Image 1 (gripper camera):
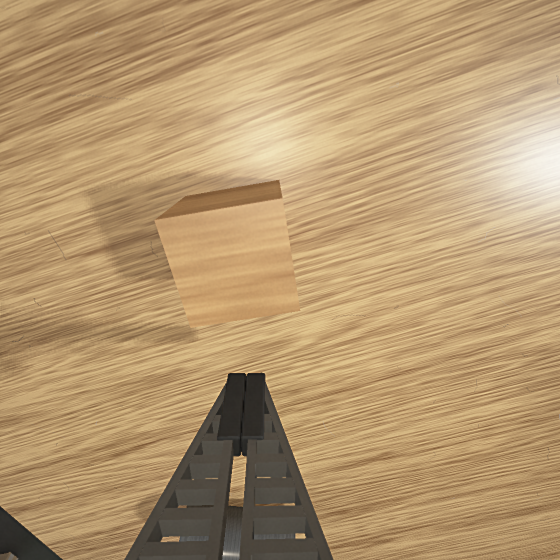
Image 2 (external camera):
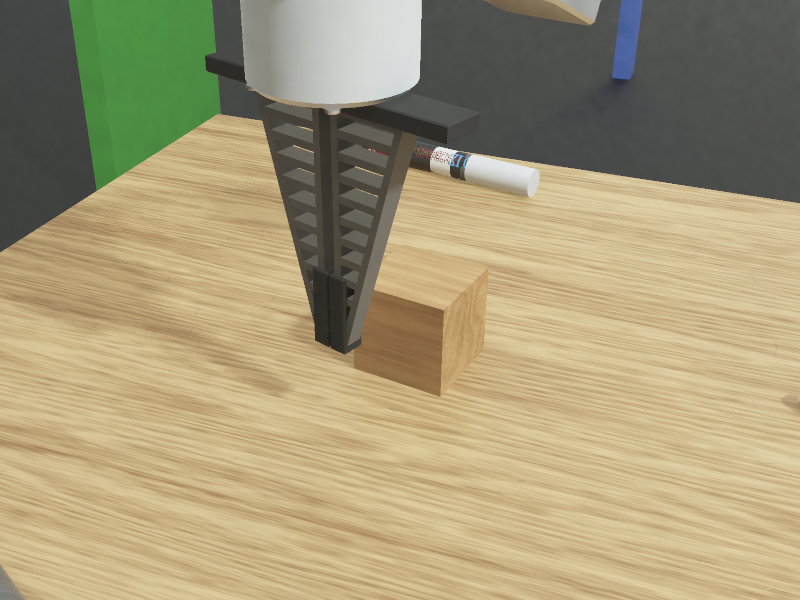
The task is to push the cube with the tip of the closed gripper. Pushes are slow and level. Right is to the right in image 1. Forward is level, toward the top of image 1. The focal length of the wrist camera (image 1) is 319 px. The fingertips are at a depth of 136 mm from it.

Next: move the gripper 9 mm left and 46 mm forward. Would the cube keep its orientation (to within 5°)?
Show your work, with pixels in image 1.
The push goes from [246, 381] to [215, 283].
In image 1, it goes mostly up.
The center of mass is at [238, 248]. Projected to the push's height, it's at [234, 263].
The push's line passes left of the center of mass.
Pushing up, left of the center of mass, turns it clockwise.
Answer: No

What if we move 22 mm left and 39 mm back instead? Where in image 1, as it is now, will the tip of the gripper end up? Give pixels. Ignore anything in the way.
[204, 446]

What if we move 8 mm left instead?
[229, 381]
